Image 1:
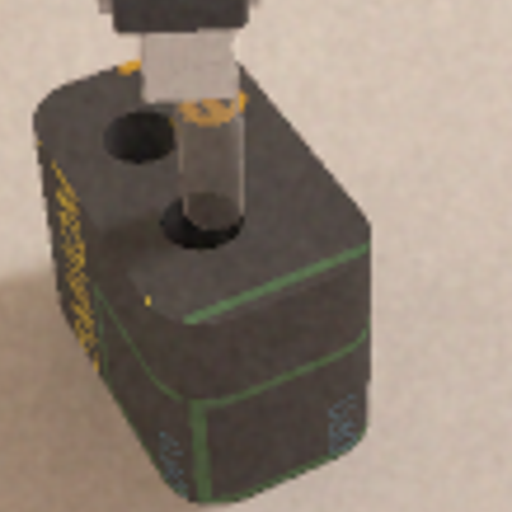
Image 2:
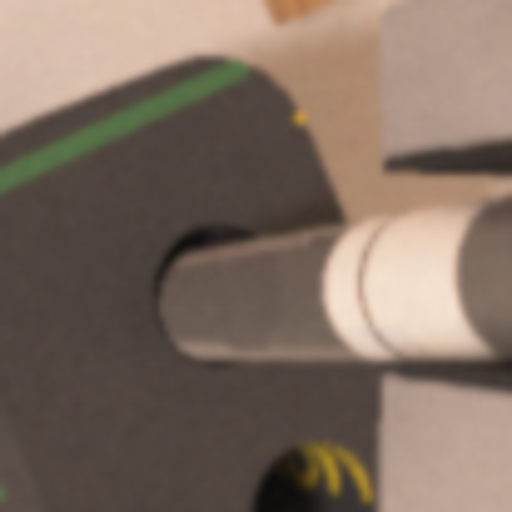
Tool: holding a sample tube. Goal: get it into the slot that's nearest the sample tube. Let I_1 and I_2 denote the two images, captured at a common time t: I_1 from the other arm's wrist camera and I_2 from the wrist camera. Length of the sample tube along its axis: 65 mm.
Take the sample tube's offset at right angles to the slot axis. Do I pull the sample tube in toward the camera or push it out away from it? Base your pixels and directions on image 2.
Push it out away from the camera, 1.9 mm.

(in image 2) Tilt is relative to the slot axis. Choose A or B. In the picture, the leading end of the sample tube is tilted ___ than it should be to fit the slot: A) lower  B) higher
A

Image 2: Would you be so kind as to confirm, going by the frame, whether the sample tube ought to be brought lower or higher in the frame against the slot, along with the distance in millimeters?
Higher, 0.9 mm

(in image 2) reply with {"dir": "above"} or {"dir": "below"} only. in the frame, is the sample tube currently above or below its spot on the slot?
{"dir": "below"}
